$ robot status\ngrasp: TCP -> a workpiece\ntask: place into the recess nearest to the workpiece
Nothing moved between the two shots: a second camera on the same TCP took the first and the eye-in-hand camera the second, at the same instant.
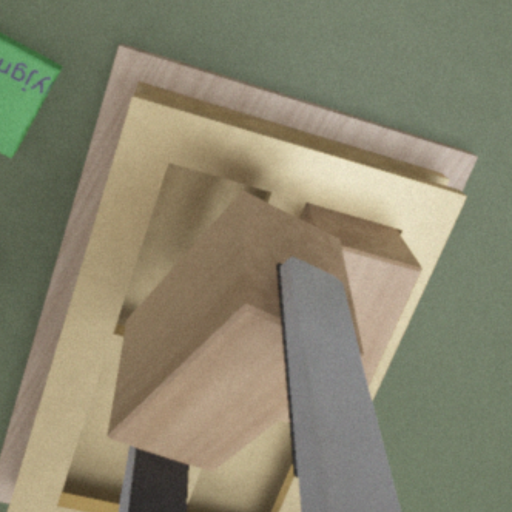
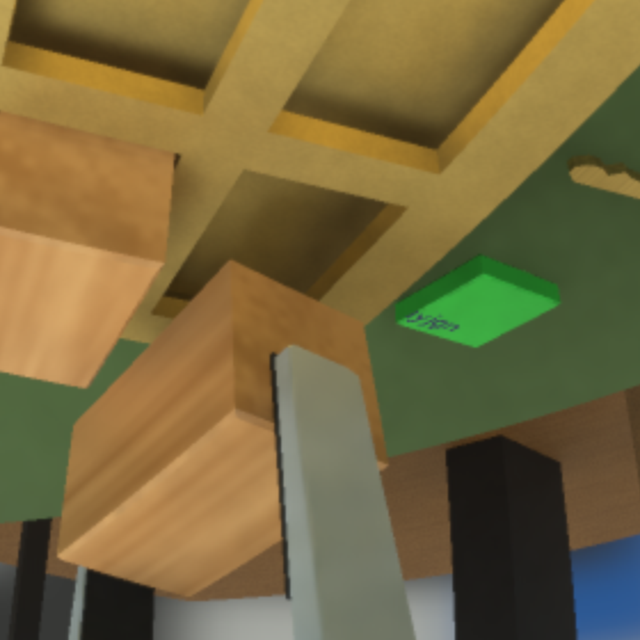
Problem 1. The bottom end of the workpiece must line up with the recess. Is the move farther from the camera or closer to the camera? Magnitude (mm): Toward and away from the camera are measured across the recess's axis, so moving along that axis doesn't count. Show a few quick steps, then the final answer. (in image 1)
Image 1: leading end at x=227, y=278, recess at x=190, y=265
Image 2: leading end at x=208, y=376, recess at x=265, y=268
Let g be the gap along the axis, d the offset away from image 1's camera, and s the offset to the right in image 1
s ≈ 9.6 mm
In image 1 it looks 3.1 mm out along the axis: 0.52 g + 0.85 d - 0.05 s = 3.1
In image 2 it looks 19.7 mm out along the axis: 0.87 g - 0.49 d - 0.02 s = 19.7
Solving: g = 18.8 mm, d = -7.3 mm
So: Farther, 7.3 mm
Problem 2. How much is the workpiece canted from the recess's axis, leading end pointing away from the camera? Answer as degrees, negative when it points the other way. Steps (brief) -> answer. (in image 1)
Leading end at x=227, y=278
30 mm back along its center line: x=227, y=399
If it were straight, that would be at x=234, y=365
The difference has a component of 38.5 px farther from the camera
At about 4.24 px/mm, that's 38.5 / 4.24 = 9.1 mm
Its rear end leans asin(9.1 / 30) = 18° that way, so its leading end points closer to the camera
So: -18
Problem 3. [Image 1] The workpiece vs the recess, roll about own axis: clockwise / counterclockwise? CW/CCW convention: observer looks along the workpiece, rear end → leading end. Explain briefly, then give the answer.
Across its leading end, its midline runs from x=182, y=259 to x=270, y=297
Matched to the recess, that would run from x=177, y=267 to x=276, y=289
So it's rolled about 15° clockwise
So: Clockwise
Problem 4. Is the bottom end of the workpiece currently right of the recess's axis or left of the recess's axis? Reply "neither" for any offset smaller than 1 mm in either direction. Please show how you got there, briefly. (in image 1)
Leading end at x=227, y=278, recess at x=190, y=265
Gap along the axis ≈ 18.7 mm
Pushed straight in, it lands at x=224, y=240
Its miss has a component of 34.8 px right
Scale that way ≈ 3.64 px/mm
Offset = 34.8 / 3.64 = 9.6 mm
So: Right
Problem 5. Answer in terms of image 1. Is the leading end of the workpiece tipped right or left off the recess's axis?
Right
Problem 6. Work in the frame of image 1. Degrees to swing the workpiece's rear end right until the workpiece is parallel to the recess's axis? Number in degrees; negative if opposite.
+3
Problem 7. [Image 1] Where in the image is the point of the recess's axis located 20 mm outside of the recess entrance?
x=189, y=309
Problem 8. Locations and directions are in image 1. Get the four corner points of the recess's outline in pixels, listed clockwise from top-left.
x=168, y=162, x=272, y=192, x=209, y=358, x=112, y=334
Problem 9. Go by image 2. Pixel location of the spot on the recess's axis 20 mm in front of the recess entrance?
x=264, y=369
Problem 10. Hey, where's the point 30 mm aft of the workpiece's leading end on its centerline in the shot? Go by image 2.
x=209, y=521
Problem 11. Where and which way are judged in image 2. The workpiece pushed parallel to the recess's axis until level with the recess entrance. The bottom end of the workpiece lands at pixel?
x=213, y=285
